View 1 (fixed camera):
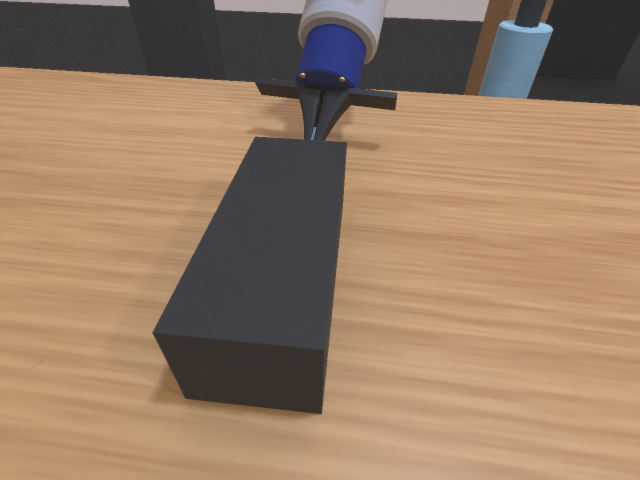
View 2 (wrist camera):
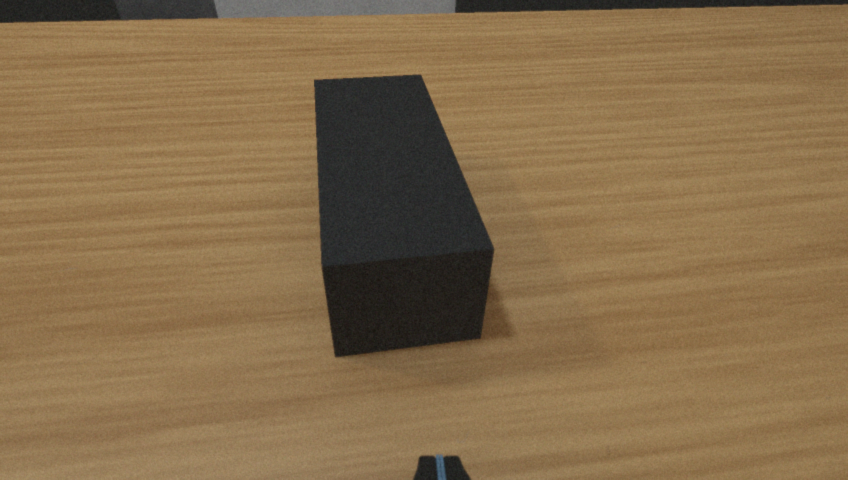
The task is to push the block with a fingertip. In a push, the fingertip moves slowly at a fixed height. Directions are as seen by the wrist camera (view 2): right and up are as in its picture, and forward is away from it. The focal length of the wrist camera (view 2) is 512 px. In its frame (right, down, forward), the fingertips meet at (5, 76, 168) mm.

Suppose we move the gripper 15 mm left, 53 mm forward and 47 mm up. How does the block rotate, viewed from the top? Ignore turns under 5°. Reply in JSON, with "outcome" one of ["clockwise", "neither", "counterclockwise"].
{"outcome": "neither"}

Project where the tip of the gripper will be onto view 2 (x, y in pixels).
(401, 307)
